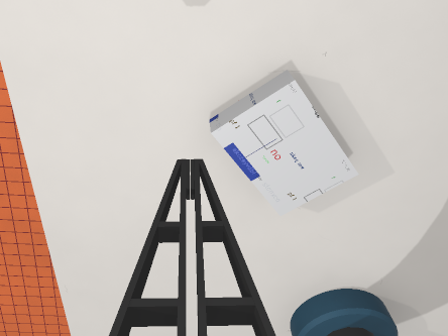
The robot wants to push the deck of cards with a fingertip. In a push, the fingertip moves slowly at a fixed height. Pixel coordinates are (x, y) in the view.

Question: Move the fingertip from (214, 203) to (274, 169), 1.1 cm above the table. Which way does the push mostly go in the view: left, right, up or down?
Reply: right

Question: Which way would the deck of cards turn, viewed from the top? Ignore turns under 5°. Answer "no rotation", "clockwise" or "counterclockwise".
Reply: counterclockwise
